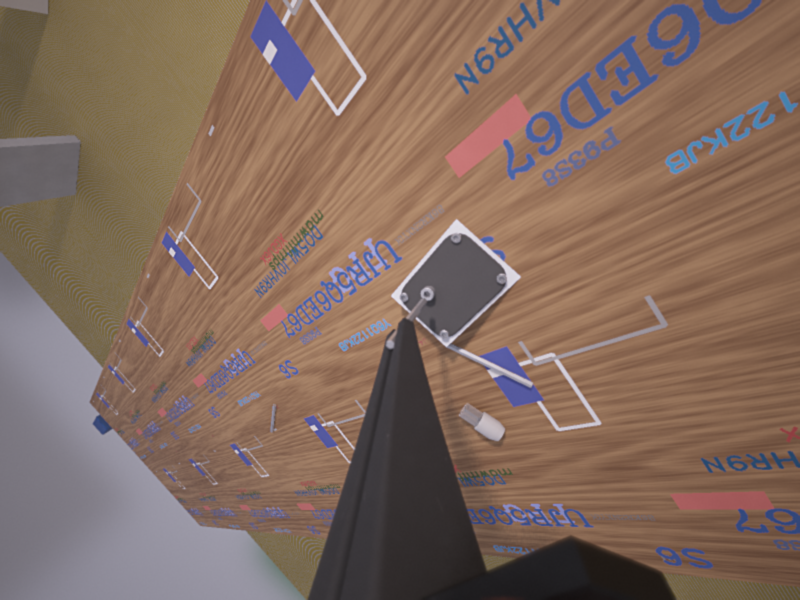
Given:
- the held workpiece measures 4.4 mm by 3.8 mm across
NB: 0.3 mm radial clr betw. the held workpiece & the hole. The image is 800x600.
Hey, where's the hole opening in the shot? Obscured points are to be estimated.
(426, 294)
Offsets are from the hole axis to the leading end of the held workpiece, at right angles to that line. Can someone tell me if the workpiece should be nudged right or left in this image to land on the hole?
It should be nudged left.
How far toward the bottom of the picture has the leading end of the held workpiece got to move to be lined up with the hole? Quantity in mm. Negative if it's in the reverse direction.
-0.9
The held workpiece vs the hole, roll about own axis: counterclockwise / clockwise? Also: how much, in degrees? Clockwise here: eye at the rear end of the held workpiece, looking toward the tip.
Can't tell exactly from this view: probably between 10.0° clockwise and 27.0° counterclockwise. I'd look again from closer, or from another side.
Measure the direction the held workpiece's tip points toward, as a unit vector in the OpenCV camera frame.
[0.30, -0.29, 0.91]
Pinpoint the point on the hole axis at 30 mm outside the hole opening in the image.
(413, 308)
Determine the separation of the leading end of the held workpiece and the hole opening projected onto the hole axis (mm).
11.5 mm
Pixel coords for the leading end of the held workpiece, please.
(424, 301)
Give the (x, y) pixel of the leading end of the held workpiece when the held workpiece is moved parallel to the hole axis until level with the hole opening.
(428, 296)
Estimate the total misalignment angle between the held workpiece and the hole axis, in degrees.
2.1°
